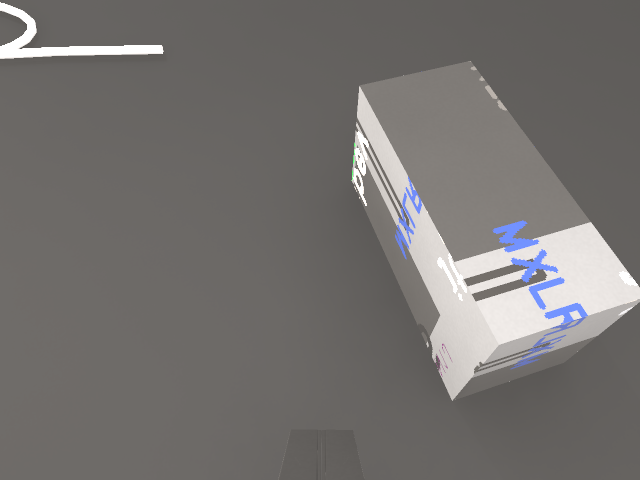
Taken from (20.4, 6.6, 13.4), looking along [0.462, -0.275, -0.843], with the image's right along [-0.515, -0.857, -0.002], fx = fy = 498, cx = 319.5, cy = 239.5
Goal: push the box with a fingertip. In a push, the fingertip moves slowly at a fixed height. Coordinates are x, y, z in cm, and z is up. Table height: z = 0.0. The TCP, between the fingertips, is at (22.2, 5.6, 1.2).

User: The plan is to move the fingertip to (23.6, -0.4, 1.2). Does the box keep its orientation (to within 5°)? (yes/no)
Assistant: no

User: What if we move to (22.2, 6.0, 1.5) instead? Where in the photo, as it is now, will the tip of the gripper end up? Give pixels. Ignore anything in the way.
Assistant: (304, 458)
